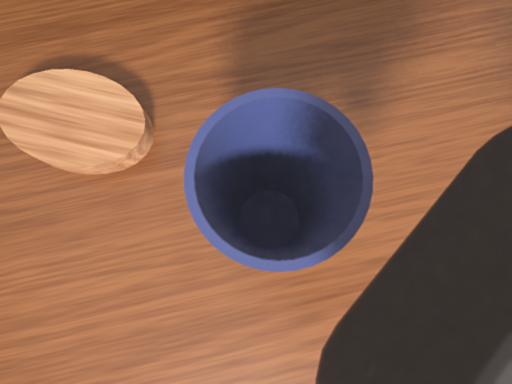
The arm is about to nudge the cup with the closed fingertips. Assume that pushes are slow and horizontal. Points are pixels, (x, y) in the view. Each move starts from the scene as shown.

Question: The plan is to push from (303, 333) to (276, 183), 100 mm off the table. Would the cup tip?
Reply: Yes

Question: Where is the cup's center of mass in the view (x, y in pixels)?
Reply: (271, 204)

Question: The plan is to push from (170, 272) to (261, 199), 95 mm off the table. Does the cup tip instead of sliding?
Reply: Yes
